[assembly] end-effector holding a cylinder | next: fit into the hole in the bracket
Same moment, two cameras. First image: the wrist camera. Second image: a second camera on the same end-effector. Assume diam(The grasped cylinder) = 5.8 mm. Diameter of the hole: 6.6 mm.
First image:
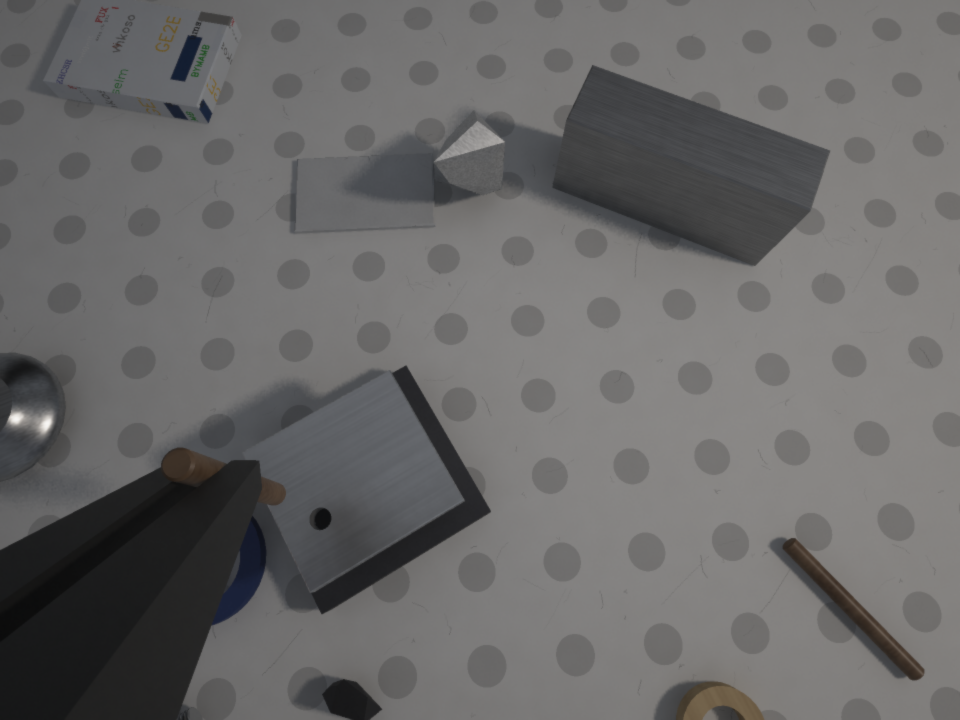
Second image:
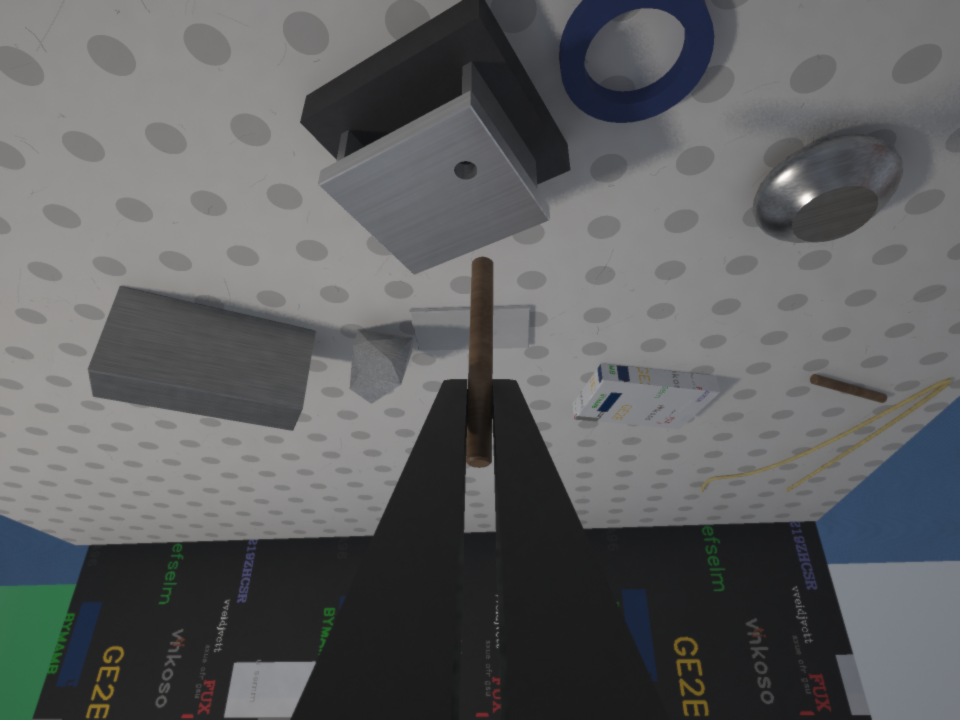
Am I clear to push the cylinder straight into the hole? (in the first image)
Not yet. Move the cylinder 4.7 mm right and 5.1 mm down in the image. Then slide it straight in.
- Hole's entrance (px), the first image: [320, 518]
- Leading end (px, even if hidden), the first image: [275, 494]
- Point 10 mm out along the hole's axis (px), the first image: [311, 517]
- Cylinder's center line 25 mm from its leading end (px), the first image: [240, 483]
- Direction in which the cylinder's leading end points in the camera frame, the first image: [-0.02, 0.30, 0.95]
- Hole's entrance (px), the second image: [465, 170]
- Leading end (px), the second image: [482, 262]
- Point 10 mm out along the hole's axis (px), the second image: [465, 196]
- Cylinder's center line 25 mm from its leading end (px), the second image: [481, 343]
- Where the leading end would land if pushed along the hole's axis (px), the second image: [482, 184]
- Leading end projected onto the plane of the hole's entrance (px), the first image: [305, 501]
